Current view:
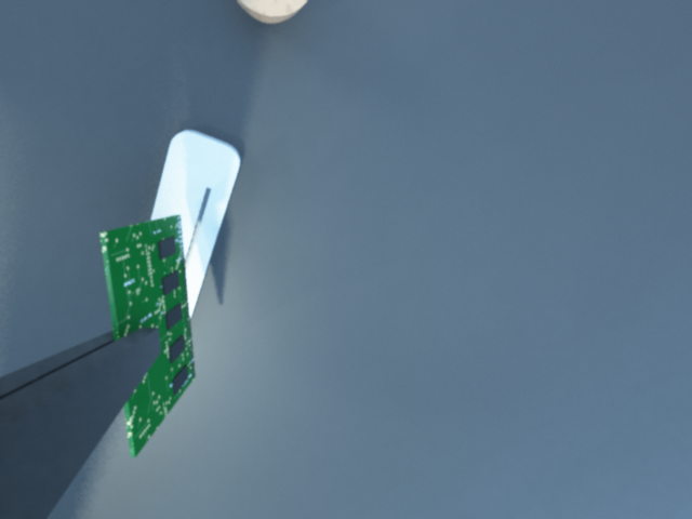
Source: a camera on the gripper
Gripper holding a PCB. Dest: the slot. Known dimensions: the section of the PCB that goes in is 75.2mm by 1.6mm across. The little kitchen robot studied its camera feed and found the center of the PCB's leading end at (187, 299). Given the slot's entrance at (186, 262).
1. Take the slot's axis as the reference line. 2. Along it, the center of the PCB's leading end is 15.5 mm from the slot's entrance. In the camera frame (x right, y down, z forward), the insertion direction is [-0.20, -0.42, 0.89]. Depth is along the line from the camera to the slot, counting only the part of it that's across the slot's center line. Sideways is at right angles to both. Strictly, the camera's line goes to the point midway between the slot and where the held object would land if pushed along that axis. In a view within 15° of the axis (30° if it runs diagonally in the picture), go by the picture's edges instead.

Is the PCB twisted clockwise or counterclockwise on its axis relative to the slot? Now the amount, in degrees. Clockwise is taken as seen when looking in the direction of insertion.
22° counterclockwise
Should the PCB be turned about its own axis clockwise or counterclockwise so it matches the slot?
Clockwise
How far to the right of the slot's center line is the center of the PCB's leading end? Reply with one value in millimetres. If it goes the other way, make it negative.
5.5
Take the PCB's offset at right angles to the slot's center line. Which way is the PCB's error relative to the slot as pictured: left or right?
Right
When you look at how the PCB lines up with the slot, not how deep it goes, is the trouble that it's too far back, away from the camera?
Yes
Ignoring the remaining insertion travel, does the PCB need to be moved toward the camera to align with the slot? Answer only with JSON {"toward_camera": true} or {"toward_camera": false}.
{"toward_camera": true}
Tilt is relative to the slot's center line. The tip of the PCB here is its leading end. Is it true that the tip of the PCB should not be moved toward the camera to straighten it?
No
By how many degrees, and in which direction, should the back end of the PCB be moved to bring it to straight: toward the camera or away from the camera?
6°, away from the camera
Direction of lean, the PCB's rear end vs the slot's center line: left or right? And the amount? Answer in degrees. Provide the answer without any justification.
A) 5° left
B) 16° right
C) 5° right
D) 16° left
D
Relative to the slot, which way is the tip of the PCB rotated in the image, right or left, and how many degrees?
Right, 16 degrees
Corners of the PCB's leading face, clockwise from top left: (177, 217), (181, 217), (195, 373), (192, 373)
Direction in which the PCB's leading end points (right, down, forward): [0.00, -0.22, 0.98]
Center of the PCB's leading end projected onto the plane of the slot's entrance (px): (192, 282)
